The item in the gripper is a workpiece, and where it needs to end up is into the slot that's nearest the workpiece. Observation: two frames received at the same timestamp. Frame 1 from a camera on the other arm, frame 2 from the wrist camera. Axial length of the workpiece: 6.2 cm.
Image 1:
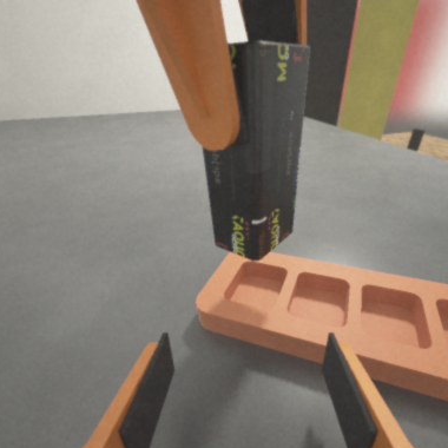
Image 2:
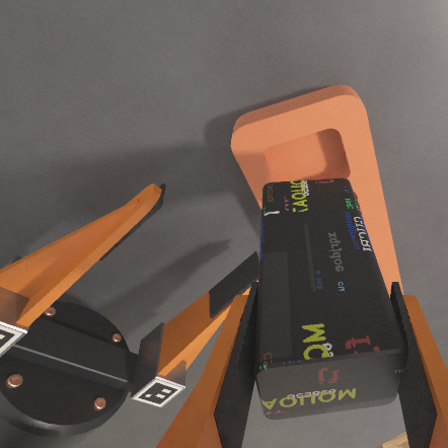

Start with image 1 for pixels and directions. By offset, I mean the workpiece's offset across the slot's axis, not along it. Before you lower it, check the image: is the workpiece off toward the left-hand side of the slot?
Yes

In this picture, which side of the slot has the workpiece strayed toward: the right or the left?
It has strayed toward the left.

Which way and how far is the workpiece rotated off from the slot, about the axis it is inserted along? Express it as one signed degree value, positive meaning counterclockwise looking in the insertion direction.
-16°

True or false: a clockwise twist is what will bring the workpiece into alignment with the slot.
False

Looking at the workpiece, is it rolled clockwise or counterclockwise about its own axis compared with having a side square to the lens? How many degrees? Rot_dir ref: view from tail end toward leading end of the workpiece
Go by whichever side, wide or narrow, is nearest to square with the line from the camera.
35° clockwise

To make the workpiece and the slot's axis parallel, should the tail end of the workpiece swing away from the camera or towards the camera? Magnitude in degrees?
0°

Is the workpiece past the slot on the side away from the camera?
No

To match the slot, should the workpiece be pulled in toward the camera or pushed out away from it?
Pushed out
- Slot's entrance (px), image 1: [257, 282]
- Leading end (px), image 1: [255, 237]
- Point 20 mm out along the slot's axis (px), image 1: [257, 250]
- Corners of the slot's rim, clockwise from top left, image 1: [244, 259], [289, 268], [273, 311], [220, 298]
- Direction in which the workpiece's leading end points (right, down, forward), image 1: [0.03, 0.78, 0.63]
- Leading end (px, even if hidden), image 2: [307, 207]
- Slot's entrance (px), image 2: [308, 164]
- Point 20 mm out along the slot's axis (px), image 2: [312, 191]
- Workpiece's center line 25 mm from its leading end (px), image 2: [314, 257]
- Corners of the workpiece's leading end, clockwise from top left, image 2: [263, 183], [349, 178], [346, 227], [269, 233]
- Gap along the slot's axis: 2.84 cm
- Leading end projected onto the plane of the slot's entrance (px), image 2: [302, 166]
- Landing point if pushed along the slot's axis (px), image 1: [255, 285]
